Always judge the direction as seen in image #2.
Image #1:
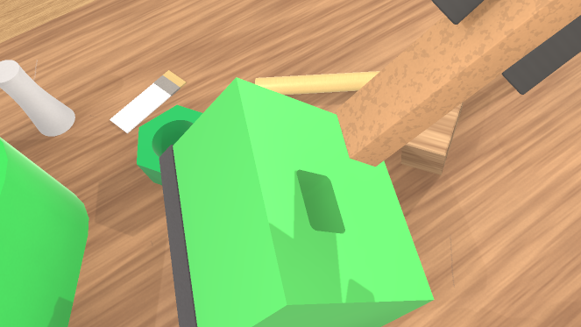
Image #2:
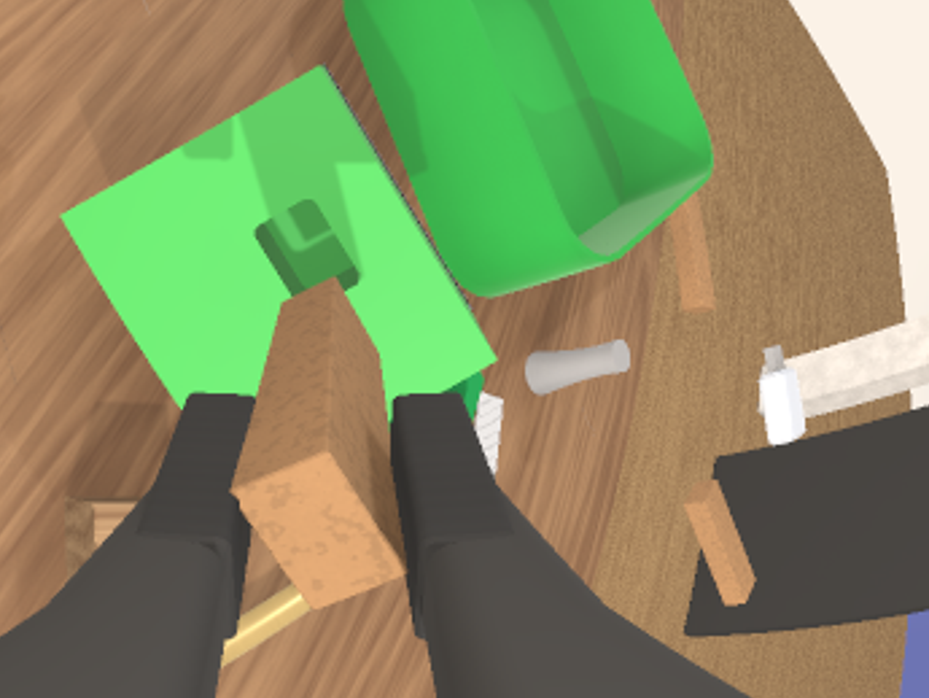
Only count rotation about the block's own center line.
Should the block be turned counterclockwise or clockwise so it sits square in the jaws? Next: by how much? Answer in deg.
28.1 degrees clockwise
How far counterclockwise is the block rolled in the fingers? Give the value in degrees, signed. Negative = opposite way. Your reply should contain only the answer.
+28.1
